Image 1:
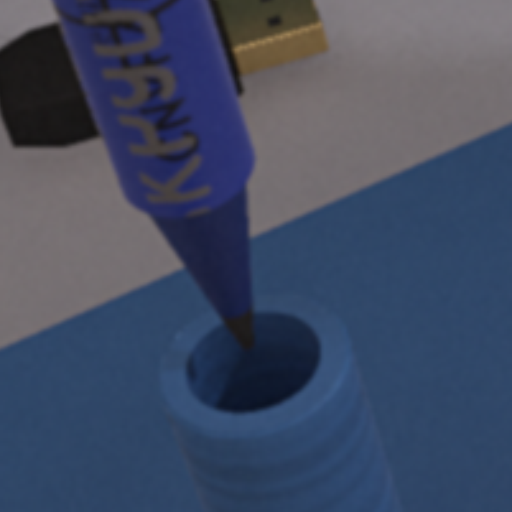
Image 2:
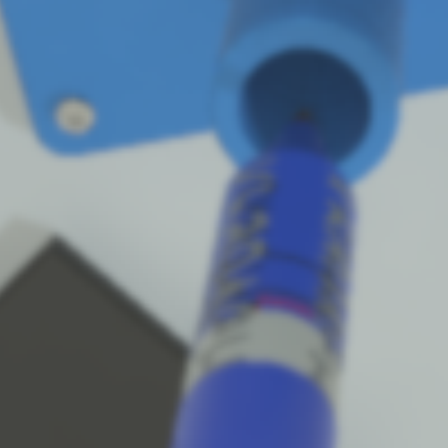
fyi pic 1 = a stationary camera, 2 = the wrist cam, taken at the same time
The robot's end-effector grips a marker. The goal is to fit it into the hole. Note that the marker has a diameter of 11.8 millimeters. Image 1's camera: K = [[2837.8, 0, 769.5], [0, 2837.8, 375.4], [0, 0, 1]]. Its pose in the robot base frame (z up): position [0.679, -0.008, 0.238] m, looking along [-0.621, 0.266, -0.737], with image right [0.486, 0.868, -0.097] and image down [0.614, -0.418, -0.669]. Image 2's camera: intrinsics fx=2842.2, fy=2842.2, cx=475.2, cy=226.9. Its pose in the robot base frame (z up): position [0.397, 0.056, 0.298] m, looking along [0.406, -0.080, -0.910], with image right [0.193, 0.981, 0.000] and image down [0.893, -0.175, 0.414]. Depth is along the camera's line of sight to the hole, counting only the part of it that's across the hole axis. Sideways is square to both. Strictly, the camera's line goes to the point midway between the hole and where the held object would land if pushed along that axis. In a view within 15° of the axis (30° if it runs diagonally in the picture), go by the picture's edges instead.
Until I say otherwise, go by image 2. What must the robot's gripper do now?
It's lined up and straight, so push it straight in.
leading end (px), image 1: [248, 345]
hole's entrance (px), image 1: [253, 361]
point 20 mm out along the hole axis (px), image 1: [200, 206]
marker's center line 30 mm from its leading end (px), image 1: [164, 103]
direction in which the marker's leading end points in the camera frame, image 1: [0.10, 0.67, 0.74]
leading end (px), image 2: [303, 114]
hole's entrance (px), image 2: [304, 110]
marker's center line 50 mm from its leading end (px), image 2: [268, 358]
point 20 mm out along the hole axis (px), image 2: [292, 196]
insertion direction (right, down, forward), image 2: [0.00, -0.41, 0.91]
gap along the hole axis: 1.9 mm
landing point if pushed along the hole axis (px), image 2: [304, 107]
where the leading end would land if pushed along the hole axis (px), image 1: [252, 359]
